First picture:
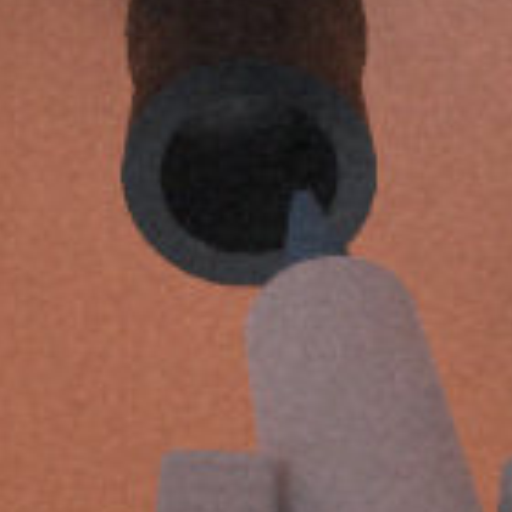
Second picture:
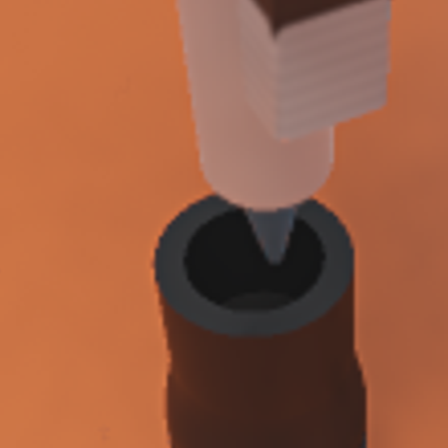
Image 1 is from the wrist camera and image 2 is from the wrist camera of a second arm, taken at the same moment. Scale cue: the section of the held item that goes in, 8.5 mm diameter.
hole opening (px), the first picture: (249, 176)
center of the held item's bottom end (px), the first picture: (302, 198)
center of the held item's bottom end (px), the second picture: (275, 257)
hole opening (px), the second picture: (254, 257)
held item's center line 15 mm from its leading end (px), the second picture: (268, 170)
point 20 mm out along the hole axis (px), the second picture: (244, 130)
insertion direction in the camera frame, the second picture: [-0.04, 0.59, 0.80]
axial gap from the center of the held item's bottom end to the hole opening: 4.4 mm
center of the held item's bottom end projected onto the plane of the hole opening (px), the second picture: (276, 282)
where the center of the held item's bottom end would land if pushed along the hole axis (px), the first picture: (299, 171)

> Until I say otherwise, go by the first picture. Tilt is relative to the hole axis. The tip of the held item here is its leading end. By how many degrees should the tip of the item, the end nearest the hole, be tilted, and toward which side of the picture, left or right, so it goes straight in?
4° to the right

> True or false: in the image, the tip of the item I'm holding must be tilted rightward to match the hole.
True

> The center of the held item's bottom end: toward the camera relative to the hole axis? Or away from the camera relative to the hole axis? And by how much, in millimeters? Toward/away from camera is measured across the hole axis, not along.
toward, 0.2 mm

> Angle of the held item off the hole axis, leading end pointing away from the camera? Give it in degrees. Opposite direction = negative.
-3

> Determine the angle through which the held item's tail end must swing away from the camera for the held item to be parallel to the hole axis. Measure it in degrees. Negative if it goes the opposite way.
-3
